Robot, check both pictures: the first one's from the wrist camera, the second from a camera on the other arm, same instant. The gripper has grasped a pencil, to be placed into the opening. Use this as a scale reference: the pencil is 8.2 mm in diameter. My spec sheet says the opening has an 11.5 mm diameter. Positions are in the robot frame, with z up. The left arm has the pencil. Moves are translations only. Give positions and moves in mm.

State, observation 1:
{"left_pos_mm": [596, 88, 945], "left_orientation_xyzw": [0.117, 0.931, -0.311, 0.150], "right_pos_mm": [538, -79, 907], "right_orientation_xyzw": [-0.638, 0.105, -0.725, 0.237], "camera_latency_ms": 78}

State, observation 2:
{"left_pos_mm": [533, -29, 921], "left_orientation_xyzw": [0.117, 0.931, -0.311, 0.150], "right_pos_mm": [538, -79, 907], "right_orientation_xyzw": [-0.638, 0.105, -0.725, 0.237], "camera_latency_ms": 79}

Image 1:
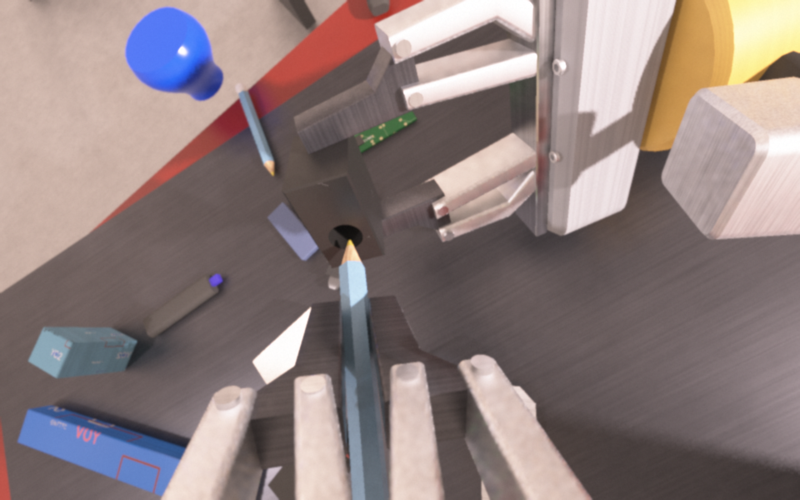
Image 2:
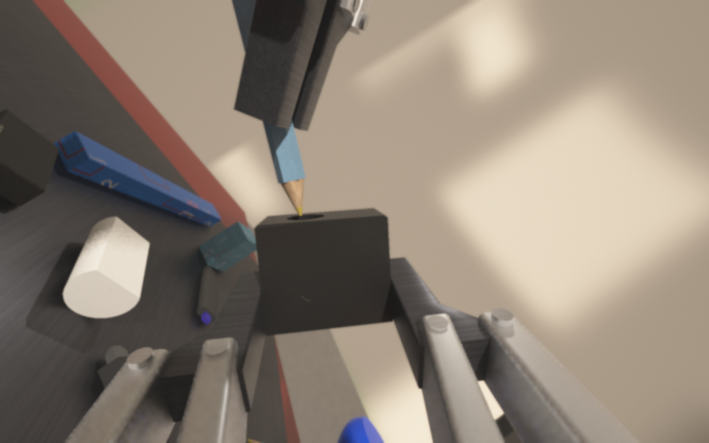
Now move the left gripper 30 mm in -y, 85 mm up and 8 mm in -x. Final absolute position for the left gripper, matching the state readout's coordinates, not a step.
[525, -59, 1006]
